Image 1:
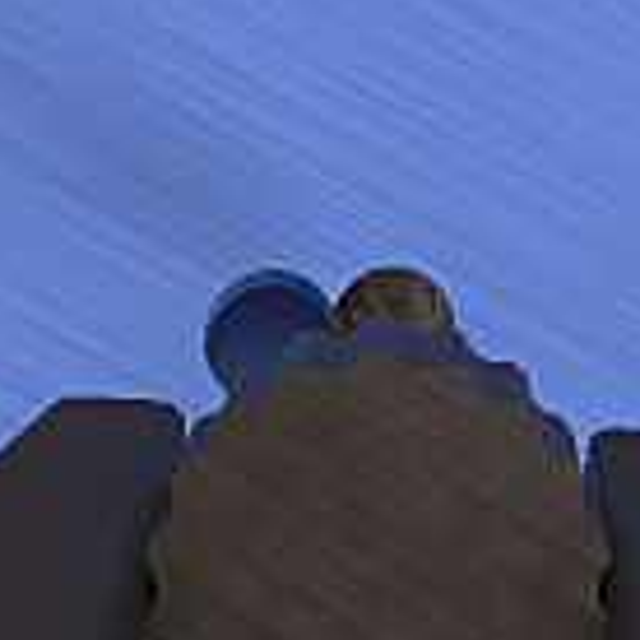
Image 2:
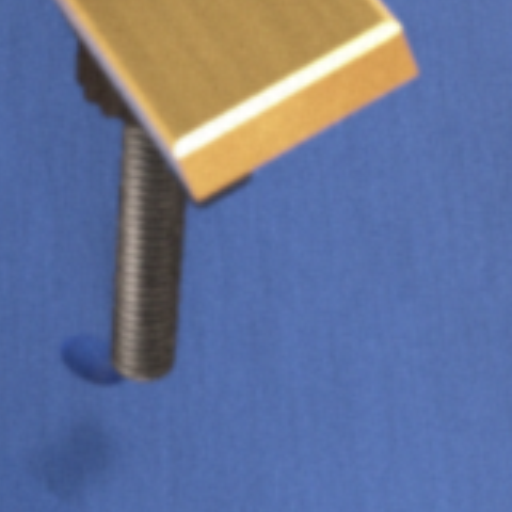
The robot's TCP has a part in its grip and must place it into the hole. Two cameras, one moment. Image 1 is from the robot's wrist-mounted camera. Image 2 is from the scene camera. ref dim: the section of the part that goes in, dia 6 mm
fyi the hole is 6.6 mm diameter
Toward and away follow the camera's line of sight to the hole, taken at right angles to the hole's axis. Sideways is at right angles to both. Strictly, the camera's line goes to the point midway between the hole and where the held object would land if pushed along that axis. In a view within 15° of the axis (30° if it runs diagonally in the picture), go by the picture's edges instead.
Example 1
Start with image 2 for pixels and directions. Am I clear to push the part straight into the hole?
No. Swing the part's back end 14° right and 10° away from the camera, pivoting on its leading end. Shift the part 4 mm left and 4 mm away from the camera. Then push it straight in.
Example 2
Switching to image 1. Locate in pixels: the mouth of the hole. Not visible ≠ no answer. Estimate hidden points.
(271,338)
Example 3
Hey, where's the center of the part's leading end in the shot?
(393,327)
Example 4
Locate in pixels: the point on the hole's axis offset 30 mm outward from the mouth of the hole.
(276,253)
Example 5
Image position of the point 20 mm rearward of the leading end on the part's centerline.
(387,428)
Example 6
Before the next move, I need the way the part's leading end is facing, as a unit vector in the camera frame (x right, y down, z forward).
[0.00, 0.05, 1.00]
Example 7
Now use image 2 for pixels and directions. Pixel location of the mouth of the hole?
(94,360)
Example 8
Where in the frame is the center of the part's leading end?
(142,360)
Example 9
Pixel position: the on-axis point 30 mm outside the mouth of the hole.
(205,117)
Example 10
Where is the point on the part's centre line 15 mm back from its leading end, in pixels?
(150,242)
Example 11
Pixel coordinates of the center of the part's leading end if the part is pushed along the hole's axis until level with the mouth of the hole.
(122,403)
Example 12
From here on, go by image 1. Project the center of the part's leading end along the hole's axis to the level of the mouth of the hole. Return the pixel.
(387,339)
